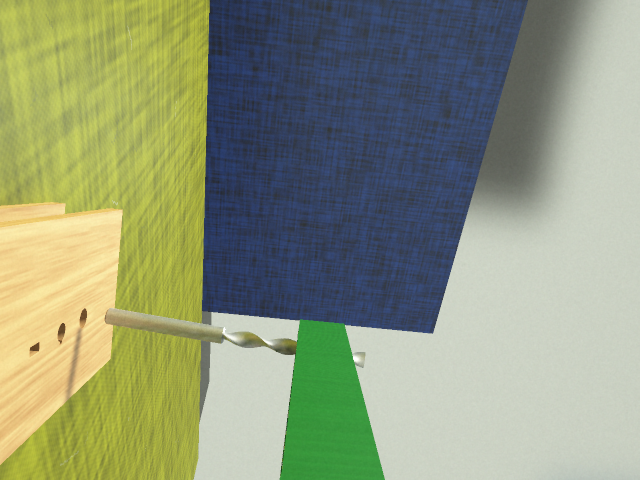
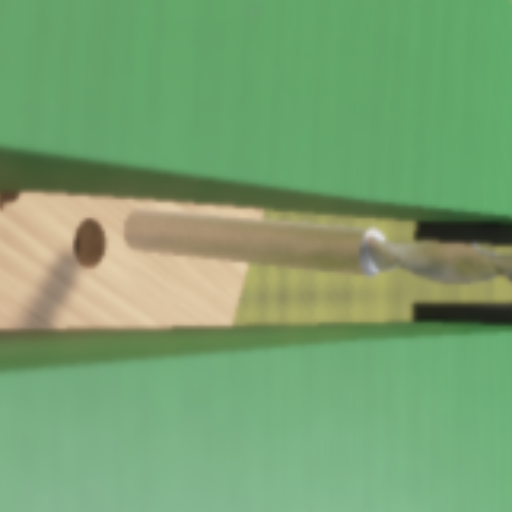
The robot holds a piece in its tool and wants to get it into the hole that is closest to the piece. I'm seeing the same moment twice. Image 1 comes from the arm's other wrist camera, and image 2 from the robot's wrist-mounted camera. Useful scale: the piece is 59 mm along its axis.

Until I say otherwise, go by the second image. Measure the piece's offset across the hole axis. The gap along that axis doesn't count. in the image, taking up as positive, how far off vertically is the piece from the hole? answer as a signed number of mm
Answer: +1.3 mm

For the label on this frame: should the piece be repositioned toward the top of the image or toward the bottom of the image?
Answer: Bottom

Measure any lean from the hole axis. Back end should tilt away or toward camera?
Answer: away

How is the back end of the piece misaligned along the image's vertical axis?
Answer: Tilted down
